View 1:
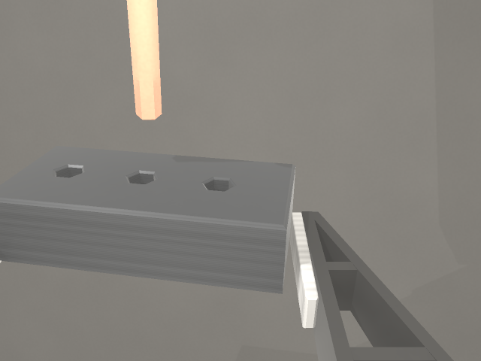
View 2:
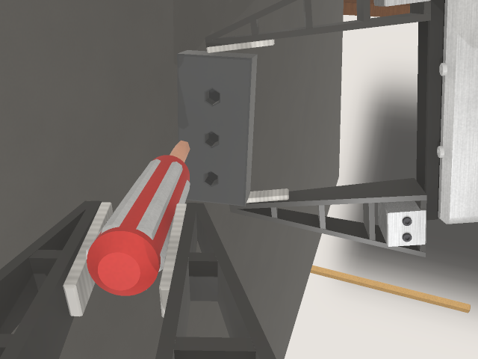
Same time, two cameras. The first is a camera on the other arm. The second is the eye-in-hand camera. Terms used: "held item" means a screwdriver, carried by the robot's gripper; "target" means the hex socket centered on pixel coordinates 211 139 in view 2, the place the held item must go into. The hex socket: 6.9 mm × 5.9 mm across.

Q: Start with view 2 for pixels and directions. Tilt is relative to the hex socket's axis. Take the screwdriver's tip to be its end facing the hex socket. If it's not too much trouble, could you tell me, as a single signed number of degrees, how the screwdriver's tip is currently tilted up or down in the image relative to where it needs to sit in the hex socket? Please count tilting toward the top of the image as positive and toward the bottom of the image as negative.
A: -4°

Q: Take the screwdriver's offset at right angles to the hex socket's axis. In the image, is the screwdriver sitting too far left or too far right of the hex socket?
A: Left

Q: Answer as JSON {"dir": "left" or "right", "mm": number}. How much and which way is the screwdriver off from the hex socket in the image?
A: {"dir": "left", "mm": 9.1}

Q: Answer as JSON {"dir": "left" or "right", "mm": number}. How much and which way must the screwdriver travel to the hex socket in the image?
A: {"dir": "right", "mm": 9.1}

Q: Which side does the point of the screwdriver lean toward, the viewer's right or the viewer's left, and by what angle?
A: The viewer's left, 10°

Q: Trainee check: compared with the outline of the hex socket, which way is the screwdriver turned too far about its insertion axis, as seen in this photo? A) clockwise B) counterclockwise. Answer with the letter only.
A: B

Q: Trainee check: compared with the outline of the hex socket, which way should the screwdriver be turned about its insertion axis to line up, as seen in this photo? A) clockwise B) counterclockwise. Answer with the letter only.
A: A
